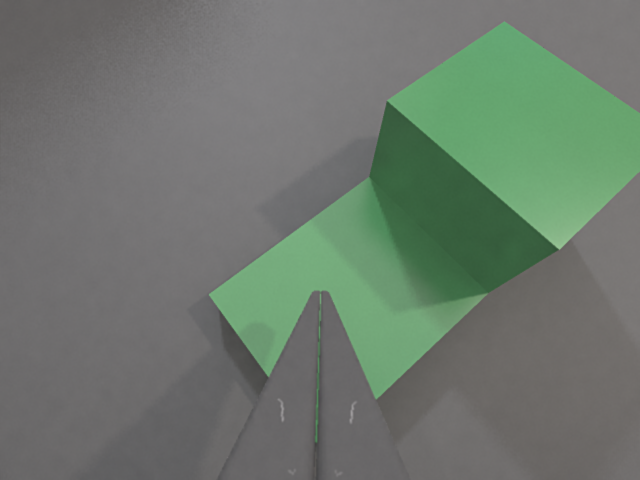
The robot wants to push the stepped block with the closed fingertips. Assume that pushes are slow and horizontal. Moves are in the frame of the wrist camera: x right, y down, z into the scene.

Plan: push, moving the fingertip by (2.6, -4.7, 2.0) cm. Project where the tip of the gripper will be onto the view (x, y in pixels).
(404, 132)

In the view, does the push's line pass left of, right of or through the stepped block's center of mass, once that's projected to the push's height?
Left of it

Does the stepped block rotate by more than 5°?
Yes

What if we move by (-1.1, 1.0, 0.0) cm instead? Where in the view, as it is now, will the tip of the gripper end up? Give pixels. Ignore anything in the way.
(275, 340)

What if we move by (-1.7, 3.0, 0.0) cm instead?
(250, 419)

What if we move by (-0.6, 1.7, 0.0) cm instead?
(298, 366)

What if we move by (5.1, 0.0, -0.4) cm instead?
(533, 302)

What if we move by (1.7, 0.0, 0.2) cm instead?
(387, 298)
